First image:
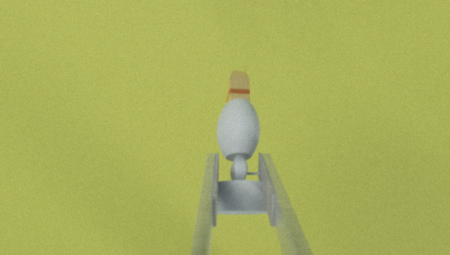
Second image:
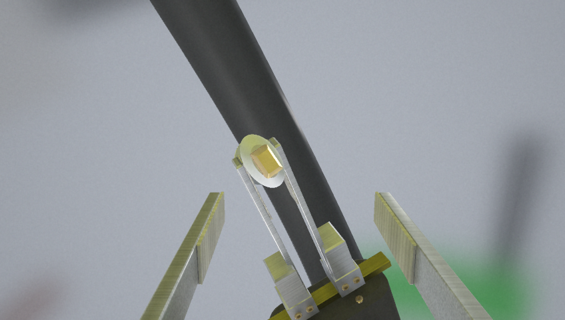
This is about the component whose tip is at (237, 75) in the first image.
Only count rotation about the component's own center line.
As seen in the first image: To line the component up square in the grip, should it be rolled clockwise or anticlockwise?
anticlockwise
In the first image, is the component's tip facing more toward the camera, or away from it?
away
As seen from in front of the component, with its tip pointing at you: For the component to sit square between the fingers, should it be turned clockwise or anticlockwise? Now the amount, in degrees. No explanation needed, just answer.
clockwise, 6°
